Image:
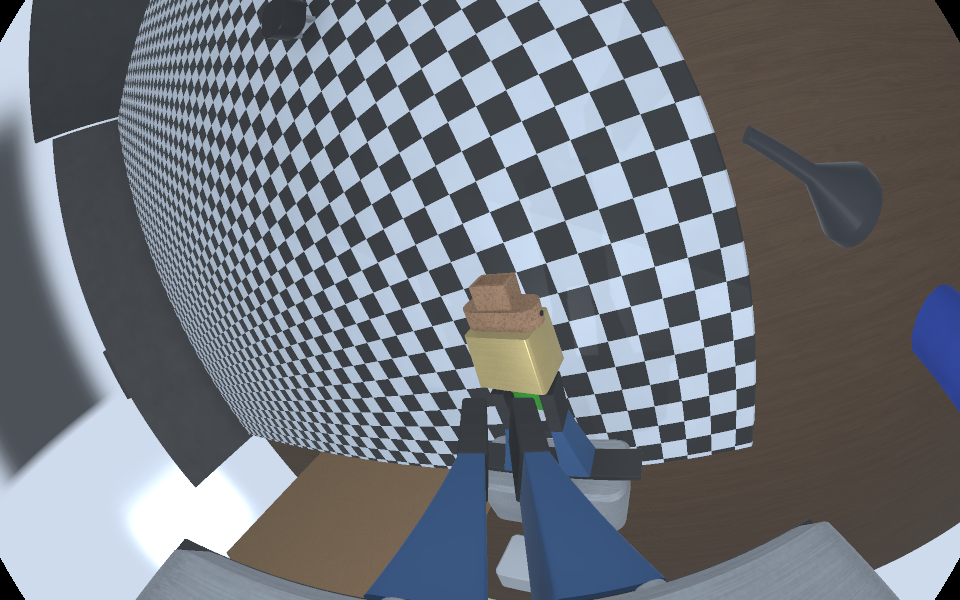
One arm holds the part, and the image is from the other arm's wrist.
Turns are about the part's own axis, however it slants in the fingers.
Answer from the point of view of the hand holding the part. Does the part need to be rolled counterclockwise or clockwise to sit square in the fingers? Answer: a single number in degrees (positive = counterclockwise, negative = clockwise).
-8
